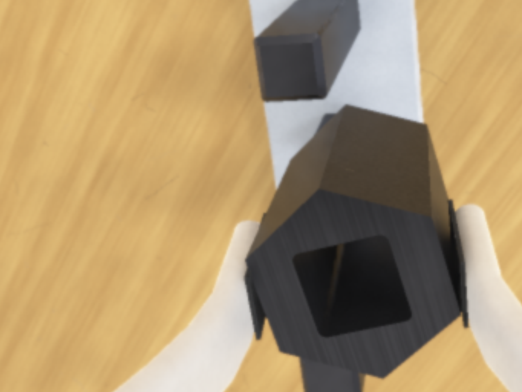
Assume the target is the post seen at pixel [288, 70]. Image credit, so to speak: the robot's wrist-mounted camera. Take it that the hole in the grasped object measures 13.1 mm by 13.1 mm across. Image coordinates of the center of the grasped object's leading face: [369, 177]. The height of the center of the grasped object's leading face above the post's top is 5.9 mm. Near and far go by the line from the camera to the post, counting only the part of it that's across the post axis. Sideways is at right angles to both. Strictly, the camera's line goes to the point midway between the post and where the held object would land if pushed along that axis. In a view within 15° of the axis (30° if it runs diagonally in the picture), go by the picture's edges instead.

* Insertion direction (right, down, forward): [0.13, -0.32, 0.94]
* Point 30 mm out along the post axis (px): [244, 130]
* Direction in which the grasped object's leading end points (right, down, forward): [0.10, -0.29, 0.95]
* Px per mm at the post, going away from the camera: 5.1
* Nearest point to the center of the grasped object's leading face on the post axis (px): [281, 80]
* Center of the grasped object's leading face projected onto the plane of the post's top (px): [372, 164]

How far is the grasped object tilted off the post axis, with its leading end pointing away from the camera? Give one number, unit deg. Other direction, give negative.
2

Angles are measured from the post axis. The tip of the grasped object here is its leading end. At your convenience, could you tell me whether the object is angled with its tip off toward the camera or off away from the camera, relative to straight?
Away

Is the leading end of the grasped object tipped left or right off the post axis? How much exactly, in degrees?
Left, 1°

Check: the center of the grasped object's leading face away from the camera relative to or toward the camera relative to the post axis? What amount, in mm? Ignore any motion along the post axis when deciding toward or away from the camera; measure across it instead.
Away, 10 mm

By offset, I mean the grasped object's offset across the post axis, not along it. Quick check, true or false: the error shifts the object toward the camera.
False

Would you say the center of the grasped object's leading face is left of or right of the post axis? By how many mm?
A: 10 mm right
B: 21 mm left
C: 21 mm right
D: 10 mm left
C

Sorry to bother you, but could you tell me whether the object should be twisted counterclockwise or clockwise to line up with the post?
Clockwise

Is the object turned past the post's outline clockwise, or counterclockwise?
counterclockwise
